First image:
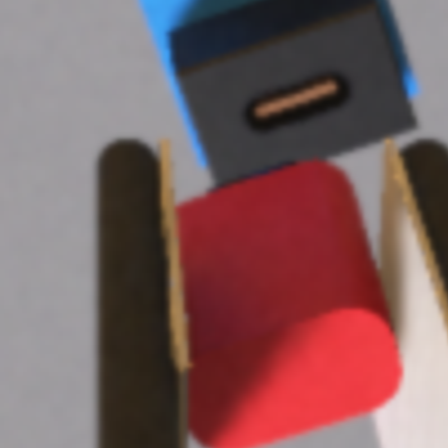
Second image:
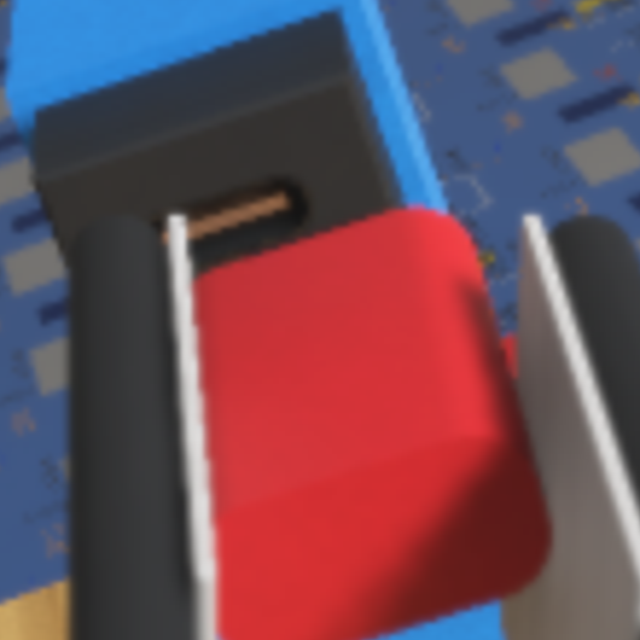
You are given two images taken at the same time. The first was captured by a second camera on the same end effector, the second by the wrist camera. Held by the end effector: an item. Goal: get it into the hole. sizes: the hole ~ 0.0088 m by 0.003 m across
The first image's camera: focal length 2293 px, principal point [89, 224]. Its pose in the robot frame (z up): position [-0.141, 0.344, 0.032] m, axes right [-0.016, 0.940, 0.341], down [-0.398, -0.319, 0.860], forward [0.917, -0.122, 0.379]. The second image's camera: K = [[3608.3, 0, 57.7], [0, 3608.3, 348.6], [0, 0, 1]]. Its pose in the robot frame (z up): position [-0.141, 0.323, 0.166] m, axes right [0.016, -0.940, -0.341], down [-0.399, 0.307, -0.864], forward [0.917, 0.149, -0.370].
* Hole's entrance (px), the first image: [297, 102]
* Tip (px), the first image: [255, 186]
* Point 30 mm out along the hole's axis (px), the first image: [340, 254]
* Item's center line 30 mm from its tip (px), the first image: [285, 363]
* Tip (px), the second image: [319, 251]
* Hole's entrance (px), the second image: [225, 225]
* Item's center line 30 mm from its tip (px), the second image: [367, 524]
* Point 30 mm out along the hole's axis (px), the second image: [244, 475]
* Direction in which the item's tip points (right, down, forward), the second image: [0.00, -0.40, 0.92]
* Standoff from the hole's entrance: 11 mm
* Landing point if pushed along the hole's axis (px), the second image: [308, 173]
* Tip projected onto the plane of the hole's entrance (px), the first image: [244, 136]
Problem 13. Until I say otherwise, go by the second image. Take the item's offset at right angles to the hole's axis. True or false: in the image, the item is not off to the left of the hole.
True
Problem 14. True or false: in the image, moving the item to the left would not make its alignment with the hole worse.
True
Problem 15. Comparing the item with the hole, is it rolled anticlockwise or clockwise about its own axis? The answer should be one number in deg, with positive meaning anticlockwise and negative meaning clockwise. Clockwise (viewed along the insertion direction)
0
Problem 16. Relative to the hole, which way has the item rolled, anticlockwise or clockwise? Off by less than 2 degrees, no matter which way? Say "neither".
neither
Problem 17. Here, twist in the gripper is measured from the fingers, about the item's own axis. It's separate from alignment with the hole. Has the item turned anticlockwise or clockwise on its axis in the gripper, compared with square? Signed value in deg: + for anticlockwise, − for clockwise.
20
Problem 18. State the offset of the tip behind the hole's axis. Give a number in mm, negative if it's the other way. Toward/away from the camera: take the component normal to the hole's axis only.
-2
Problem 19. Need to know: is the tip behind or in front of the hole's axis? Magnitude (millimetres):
In front, 2 mm
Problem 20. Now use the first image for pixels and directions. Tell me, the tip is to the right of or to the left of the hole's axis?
Left
